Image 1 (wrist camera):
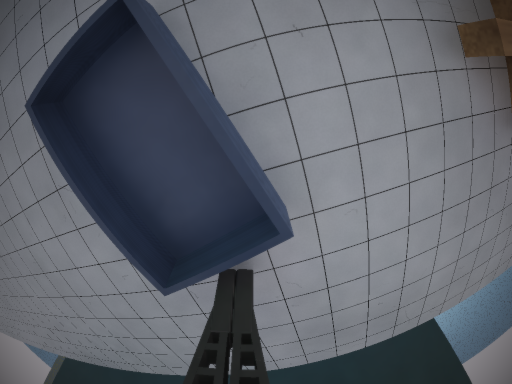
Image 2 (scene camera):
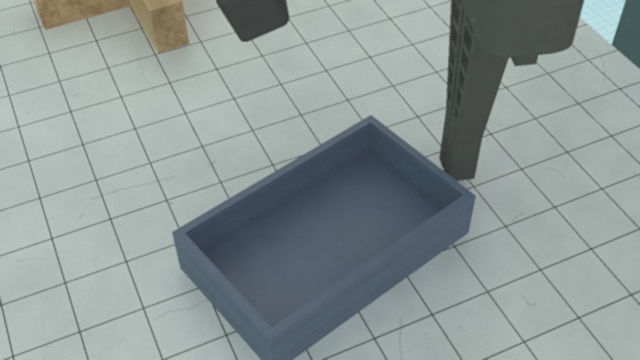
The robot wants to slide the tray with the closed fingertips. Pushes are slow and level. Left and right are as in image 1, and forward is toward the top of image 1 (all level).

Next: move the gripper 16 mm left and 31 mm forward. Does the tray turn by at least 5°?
No.

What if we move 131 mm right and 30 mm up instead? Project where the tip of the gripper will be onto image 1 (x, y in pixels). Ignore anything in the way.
(458, 289)

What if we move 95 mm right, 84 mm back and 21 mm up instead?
(364, 362)

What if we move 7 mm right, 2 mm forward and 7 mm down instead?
(249, 266)

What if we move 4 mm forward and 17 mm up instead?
(234, 296)
